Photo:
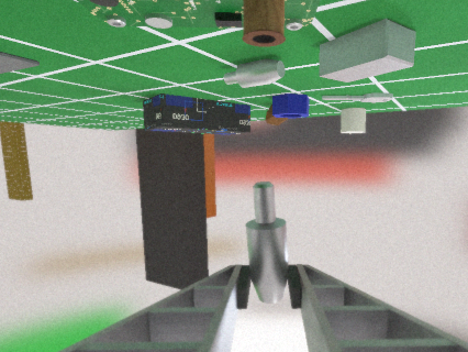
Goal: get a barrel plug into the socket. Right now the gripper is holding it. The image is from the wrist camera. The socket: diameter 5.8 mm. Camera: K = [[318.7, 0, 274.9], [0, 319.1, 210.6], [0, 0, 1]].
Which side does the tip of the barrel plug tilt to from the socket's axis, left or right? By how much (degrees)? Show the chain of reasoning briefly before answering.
Tip at [263, 182]
30 mm back along its center line: [270, 286]
If it were straight, that would be at [263, 292]
The difference has a component of 6.6 px right
At about 3.58 px/mm, that's 6.6 / 3.58 = 1.8 mm
Its back end leans asin(1.8 / 30) = 3° that way, so its tip points left
Answer: left, 3°

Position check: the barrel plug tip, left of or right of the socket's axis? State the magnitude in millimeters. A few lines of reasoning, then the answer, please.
Tip at [263, 182], socket at [263, 39]
Gap along the axis ≈ 34.9 mm
Pushed straight in, it lands at [262, 37]
Its miss has a component of 1.8 px left
Scale that way ≈ 4.13 px/mm
Offset = 1.8 / 4.13 = 0.4 mm
Answer: left, 0.4 mm

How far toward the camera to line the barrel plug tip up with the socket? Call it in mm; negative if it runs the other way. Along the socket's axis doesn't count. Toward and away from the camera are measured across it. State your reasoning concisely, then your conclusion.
Tip at [263, 182], socket at [263, 39]
Gap along the axis ≈ 34.9 mm
Pushed straight in, it lands at [262, 37]
Its miss has a component of 1.2 px toward the camera
Scale that way ≈ 1.54 px/mm
Offset = 1.2 / 1.54 = 0.8 mm
Answer: -0.8

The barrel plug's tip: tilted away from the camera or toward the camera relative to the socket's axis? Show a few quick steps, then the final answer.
If it were straight, the barrel plug would be seen about 94° from end-on
It's seen about 101° from end-on
Its back end leans 101 - 94 = 7° away from the camera, so its tip points toward the camera
Answer: toward

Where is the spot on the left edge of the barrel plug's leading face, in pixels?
[255, 183]

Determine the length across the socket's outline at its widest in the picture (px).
23 px

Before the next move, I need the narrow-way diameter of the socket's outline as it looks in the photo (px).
9 px

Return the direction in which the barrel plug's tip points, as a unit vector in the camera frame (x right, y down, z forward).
[-0.06, -0.96, -0.28]
